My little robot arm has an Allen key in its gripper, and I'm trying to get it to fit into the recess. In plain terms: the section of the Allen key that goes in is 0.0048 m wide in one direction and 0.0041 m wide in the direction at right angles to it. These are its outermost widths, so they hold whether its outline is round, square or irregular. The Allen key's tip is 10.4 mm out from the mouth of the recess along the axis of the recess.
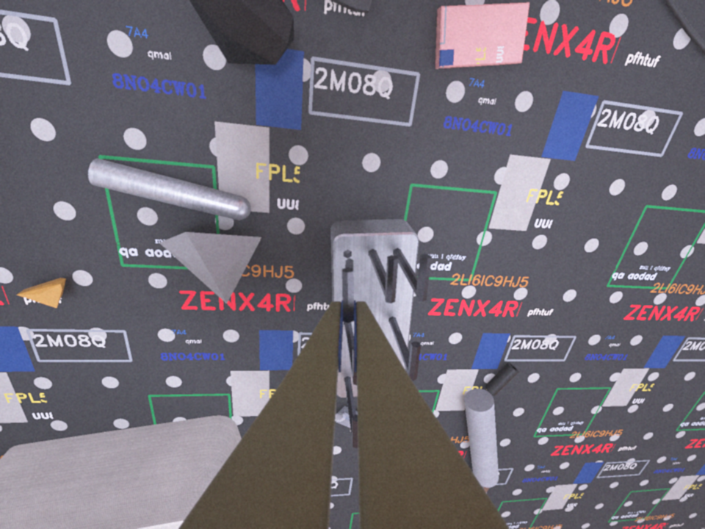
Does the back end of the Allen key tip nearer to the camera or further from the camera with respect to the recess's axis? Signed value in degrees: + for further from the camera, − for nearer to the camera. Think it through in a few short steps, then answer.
If it were straight, the Allen key would be seen about 26° from end-on
It's seen about 22° from end-on
Its back end leans 26 - 22 = 4° nearer to the camera, so its tip points further from the camera
Final answer: -4
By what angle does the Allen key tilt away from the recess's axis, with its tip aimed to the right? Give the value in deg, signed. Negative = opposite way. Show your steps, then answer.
Tip at (349, 262)
50 mm back along its center line: (348, 312)
If it were straight, that would be at (363, 317)
The difference has a component of 13.0 px to the left
At about 2.64 px/mm, that's 13.0 / 2.64 = 4.9 mm
Its back end leans asin(4.9 / 50) = 6° that way, so its tip points to the right
Final answer: 6
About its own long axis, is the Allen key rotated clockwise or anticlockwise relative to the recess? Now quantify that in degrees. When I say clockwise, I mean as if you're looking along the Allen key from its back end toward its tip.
Hard to tell from this view: probably between 22° clockwise and 8° anticlockwise. I'd look again from closer, or from another side.
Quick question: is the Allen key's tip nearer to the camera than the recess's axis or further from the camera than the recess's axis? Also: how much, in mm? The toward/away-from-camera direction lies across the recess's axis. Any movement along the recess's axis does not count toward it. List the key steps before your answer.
Tip at (349, 262), recess at (347, 254)
Gap along the axis ≈ 10.4 mm
Pushed straight in, it lands at (347, 254)
Its miss has a component of 0.0 px nearer to the camera
Scale that way ≈ 1.68 px/mm
Offset = 0.0 / 1.68 = 0.0 mm
Final answer: 0.0 mm
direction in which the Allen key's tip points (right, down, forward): [-0.02, -0.39, 0.92]
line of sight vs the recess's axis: 24°
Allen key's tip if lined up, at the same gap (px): (349, 262)
